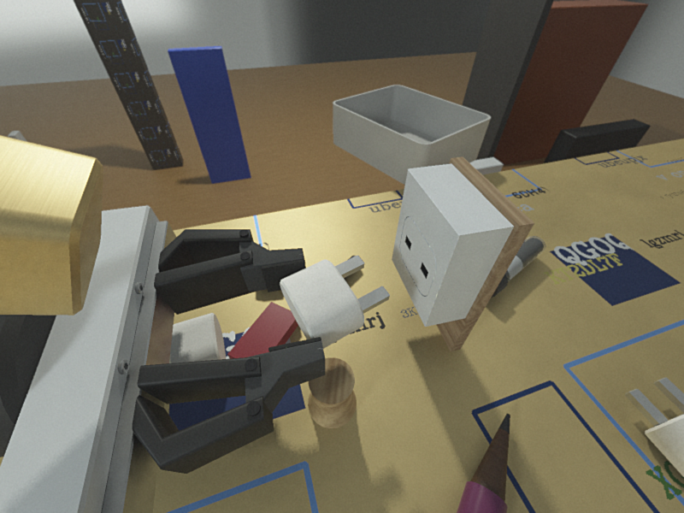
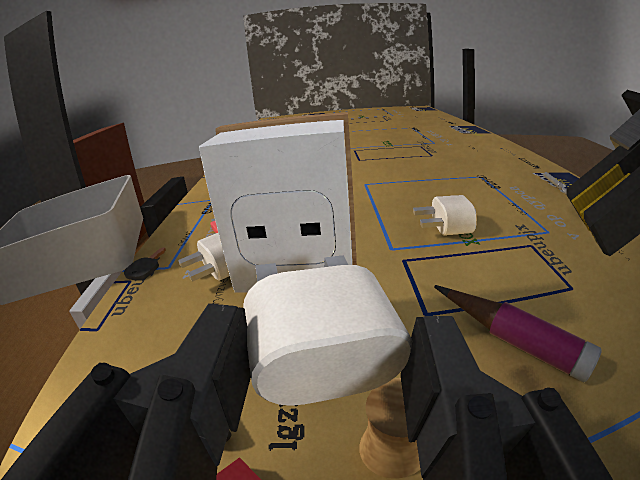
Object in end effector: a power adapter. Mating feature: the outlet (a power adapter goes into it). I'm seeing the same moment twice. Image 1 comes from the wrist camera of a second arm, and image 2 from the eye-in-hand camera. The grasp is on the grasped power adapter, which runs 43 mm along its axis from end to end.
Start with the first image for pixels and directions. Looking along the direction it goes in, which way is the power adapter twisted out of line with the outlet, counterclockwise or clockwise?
It's twisted 7° clockwise out of line.
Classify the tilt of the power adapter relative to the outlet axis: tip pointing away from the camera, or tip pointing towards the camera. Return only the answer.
Away
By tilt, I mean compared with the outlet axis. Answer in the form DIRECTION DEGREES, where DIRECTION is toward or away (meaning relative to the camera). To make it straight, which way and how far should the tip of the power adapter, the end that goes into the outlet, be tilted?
toward 8
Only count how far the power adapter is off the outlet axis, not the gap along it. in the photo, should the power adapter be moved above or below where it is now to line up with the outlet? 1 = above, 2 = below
1
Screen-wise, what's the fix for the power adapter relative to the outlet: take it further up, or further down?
Take it further up on the screen.
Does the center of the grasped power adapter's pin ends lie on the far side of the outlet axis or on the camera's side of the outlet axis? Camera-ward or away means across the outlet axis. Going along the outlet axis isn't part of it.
Camera's side
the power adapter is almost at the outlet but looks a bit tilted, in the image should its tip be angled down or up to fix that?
its tip should be angled down.
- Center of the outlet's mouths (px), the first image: x=415, y=255
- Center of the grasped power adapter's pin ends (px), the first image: x=373, y=276
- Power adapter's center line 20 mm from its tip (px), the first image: x=339, y=293
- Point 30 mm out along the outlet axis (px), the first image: x=363, y=264
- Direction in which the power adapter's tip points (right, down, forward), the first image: [0.86, -0.41, 0.31]
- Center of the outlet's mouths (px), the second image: x=283, y=230
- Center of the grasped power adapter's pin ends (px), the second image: x=300, y=264
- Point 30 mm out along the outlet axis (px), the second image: x=268, y=274
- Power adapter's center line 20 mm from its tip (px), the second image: x=314, y=306
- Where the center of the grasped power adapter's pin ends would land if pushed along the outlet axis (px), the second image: x=308, y=225
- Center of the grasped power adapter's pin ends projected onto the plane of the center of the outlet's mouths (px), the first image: x=424, y=267
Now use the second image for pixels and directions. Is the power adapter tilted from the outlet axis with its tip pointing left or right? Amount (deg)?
17° left
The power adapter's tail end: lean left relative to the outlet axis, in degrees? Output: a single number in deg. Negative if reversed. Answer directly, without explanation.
-17
